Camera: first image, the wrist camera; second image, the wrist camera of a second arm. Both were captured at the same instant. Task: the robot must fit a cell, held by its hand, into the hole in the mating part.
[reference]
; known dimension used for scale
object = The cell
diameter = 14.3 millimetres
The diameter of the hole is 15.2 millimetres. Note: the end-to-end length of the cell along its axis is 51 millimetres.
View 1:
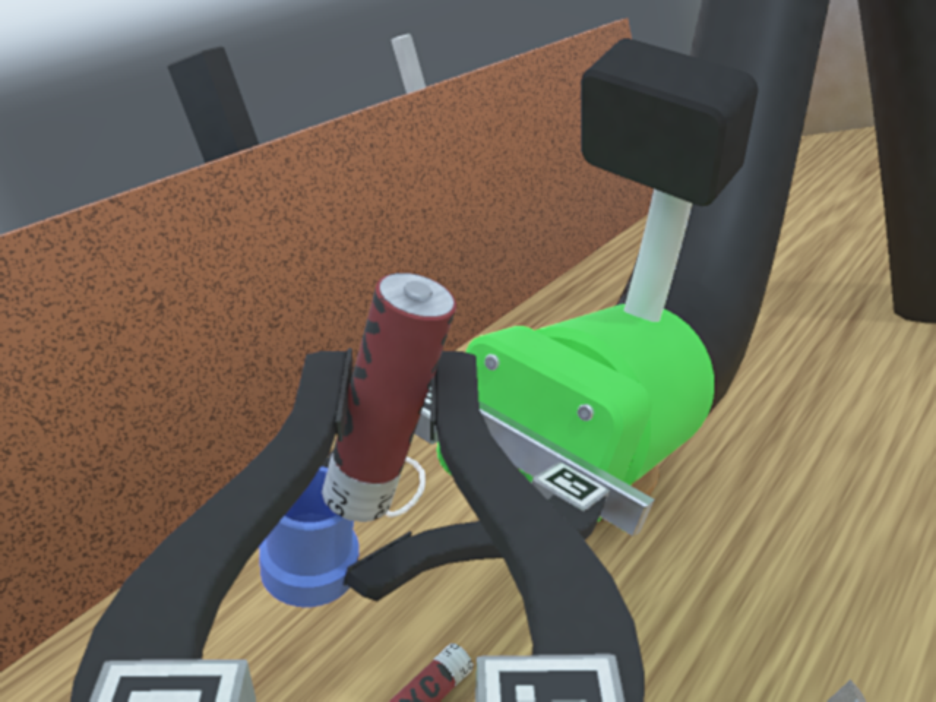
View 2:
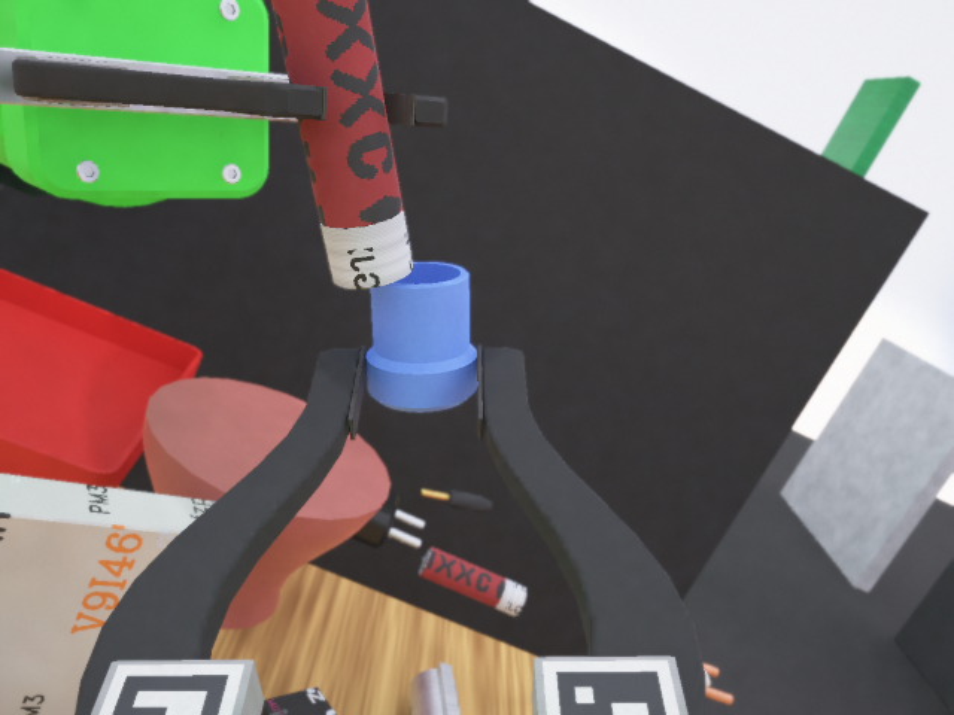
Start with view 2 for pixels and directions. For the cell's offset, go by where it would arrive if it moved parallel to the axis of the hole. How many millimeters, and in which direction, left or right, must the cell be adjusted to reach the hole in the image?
8.3 mm, right

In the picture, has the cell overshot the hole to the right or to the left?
It has overshot to the left.

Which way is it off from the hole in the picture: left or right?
Left

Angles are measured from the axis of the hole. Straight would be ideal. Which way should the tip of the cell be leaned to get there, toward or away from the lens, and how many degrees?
Toward the lens, 5.2°

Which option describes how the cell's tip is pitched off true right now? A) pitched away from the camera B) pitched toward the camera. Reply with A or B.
A

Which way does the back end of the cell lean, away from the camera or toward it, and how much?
Toward the camera, 5.2 degrees.

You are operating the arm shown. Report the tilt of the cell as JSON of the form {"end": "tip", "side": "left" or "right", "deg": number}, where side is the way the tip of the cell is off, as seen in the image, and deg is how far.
{"end": "tip", "side": "right", "deg": 7.7}

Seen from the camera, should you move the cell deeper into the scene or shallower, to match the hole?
Deeper
